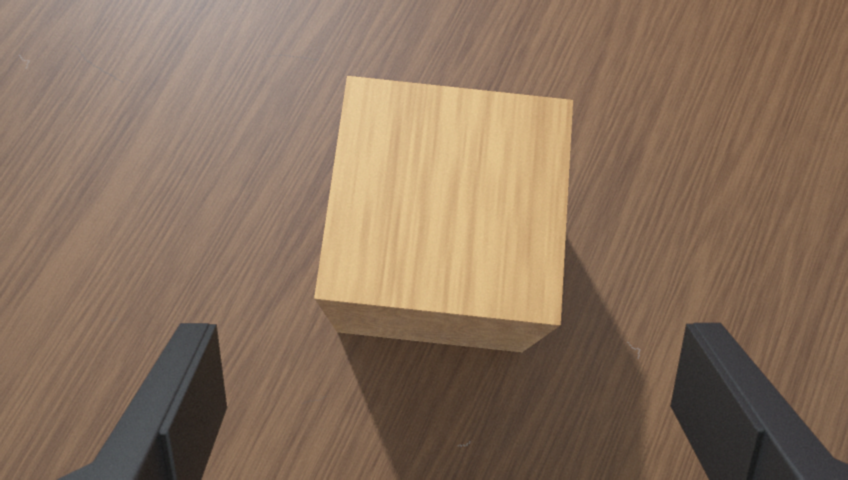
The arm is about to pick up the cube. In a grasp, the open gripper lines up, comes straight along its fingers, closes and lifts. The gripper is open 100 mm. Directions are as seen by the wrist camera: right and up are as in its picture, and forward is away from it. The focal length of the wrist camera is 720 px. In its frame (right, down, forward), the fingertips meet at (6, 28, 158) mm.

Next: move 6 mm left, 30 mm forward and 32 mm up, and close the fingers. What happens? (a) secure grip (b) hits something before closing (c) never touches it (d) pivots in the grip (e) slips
a

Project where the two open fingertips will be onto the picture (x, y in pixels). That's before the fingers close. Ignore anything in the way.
(231, 223) and (614, 224)

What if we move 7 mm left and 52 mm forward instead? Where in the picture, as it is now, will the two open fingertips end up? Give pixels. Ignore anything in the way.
(250, 335) and (593, 334)

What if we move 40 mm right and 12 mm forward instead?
(405, 357) and (825, 356)

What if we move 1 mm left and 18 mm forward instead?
(238, 353) and (646, 352)

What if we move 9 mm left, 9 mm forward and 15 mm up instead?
(194, 294) and (625, 294)

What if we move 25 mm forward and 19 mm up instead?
(250, 272) and (642, 272)

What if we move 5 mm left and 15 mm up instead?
(201, 297) and (656, 296)
